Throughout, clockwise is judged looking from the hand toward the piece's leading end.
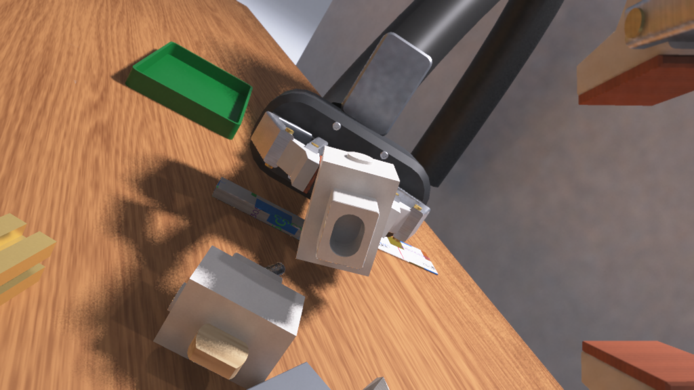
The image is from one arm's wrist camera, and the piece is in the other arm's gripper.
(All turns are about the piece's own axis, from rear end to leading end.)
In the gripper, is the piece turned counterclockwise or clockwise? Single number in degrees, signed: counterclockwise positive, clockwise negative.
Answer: -16.0
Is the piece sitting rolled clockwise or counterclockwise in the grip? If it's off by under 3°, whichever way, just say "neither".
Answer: Clockwise
